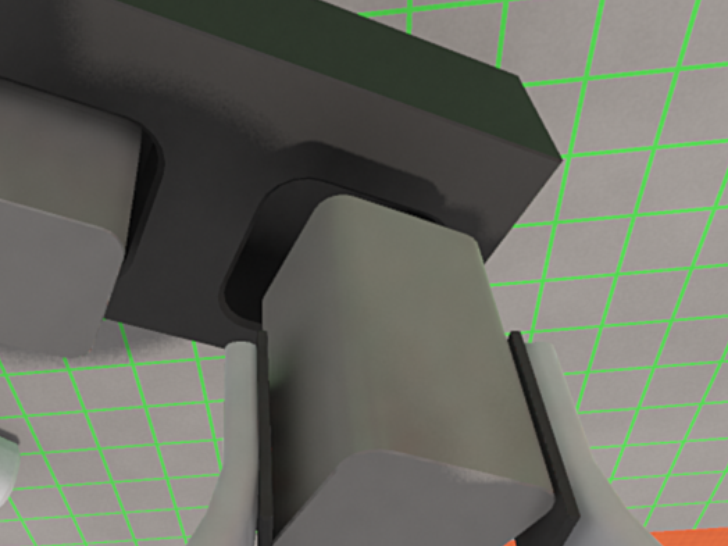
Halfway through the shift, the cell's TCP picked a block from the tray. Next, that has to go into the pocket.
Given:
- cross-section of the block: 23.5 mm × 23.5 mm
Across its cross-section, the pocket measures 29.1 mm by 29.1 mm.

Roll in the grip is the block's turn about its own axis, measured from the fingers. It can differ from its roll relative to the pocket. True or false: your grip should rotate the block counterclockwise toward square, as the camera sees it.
True
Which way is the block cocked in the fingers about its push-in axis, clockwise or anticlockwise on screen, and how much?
clockwise, 22°
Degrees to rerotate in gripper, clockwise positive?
-22°
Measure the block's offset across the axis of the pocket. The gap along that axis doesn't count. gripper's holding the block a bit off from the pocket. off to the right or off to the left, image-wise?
to the right
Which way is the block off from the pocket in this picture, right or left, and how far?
Right, 5.0 mm
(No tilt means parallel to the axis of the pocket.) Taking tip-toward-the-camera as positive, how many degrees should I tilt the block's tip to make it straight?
-2 degrees
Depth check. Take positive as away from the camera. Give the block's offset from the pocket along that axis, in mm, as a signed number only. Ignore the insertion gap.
-9.2
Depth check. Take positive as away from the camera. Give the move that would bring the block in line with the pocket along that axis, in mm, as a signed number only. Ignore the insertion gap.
+9.2
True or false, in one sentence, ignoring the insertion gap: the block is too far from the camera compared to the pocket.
False, it is not too far from the camera.
